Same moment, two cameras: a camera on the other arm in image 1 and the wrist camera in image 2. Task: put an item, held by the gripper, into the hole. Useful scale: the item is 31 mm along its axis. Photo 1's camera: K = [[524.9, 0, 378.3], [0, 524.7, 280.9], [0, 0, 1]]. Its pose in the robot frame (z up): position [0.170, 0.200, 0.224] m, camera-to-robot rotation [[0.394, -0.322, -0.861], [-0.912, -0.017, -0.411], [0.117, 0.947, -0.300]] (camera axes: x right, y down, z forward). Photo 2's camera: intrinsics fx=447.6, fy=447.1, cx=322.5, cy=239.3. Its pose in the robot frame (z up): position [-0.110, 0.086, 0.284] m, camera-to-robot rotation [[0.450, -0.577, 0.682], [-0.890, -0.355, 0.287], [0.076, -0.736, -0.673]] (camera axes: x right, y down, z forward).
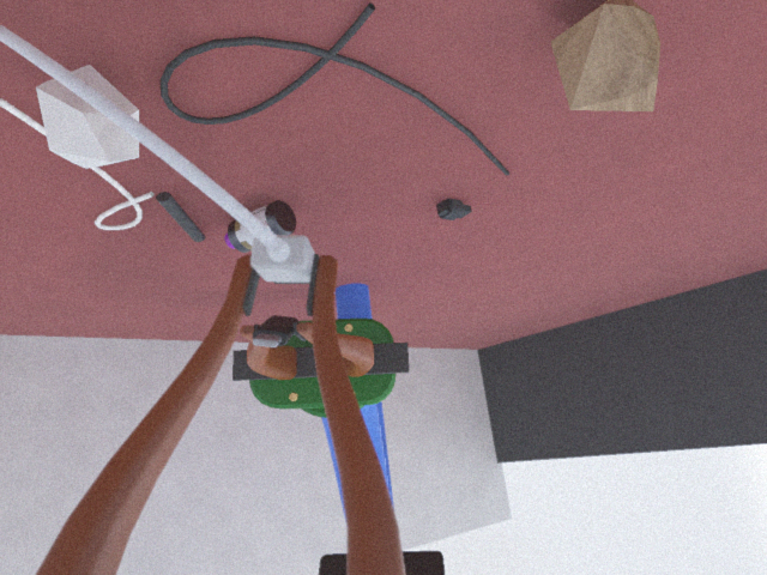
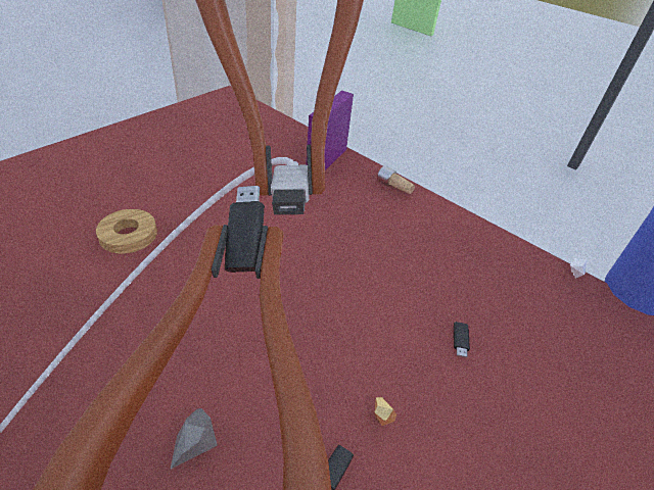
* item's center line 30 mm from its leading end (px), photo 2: (242, 266)
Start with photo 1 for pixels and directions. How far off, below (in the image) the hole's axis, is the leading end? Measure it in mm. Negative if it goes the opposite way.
21
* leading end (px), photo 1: (264, 343)
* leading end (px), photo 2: (248, 187)
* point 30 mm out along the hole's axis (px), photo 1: (309, 294)
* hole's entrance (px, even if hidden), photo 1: (294, 273)
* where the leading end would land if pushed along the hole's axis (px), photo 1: (256, 338)
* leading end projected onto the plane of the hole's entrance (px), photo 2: (253, 168)
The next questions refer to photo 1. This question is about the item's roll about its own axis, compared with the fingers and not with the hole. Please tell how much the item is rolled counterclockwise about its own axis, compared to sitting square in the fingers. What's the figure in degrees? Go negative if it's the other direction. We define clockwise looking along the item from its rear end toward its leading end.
9.0
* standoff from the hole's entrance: 12 mm
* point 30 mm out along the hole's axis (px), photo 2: (280, 263)
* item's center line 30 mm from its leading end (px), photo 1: (283, 323)
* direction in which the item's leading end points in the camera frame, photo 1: [-0.02, 0.14, -0.99]
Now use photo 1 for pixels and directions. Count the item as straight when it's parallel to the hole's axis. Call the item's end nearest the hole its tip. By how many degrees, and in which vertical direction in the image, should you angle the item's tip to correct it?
22.0° up
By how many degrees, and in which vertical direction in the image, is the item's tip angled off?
22.0° down
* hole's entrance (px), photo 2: (288, 208)
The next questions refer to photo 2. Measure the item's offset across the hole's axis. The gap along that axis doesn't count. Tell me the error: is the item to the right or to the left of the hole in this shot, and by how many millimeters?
To the left, 16 millimeters
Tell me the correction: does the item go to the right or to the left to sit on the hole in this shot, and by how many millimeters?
To the right, 16 millimeters
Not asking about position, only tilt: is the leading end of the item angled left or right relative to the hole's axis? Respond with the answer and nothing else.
left
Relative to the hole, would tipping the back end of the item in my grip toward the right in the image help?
No
